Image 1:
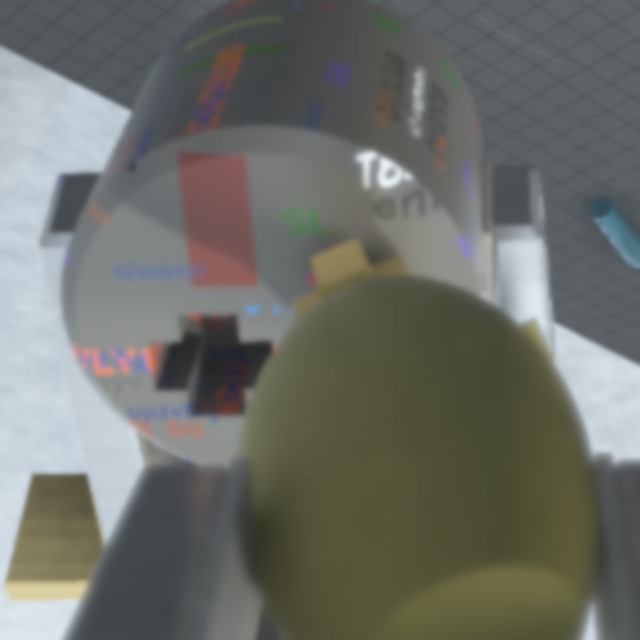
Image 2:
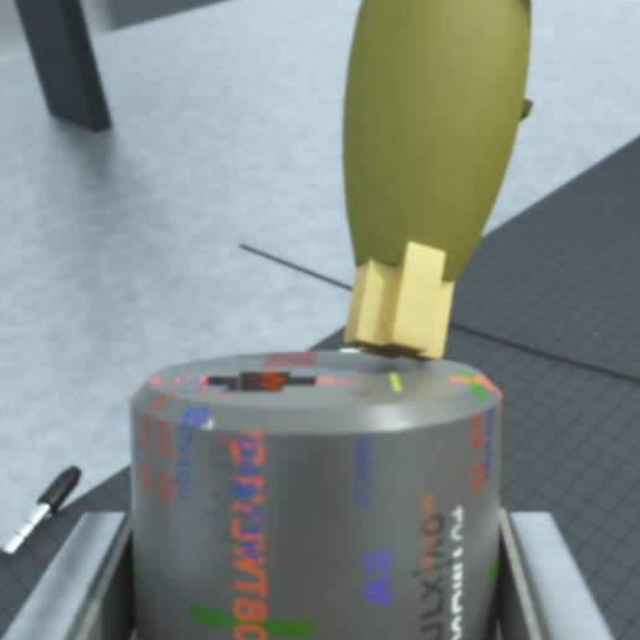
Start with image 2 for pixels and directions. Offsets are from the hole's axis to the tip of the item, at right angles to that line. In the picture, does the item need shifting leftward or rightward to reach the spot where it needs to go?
It needs shifting leftward.
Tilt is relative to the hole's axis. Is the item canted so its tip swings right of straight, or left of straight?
Left
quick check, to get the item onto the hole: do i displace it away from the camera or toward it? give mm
toward the camera, 10.5 mm
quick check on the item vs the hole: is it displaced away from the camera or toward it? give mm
away from the camera, 10.5 mm
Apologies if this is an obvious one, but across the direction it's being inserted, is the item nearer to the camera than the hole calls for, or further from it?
further
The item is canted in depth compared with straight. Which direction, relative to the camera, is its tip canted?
Toward the camera
